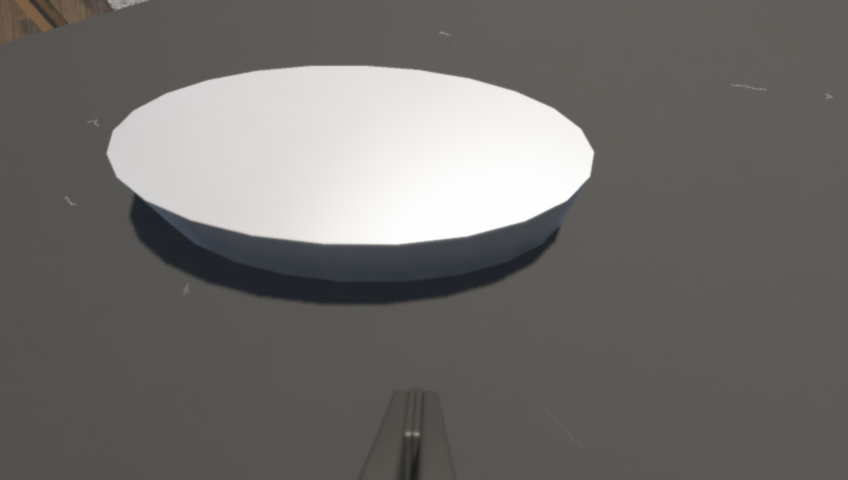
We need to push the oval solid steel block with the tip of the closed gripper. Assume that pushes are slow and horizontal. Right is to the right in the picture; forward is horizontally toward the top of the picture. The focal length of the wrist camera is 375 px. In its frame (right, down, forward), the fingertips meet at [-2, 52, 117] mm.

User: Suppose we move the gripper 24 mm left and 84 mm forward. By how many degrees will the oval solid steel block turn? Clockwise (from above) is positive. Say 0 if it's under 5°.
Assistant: 0

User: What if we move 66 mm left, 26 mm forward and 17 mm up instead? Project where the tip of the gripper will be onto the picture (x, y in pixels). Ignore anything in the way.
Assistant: [197, 311]

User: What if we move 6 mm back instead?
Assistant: [415, 429]

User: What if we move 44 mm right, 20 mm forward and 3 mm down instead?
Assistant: [545, 343]

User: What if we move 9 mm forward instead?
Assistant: [415, 375]
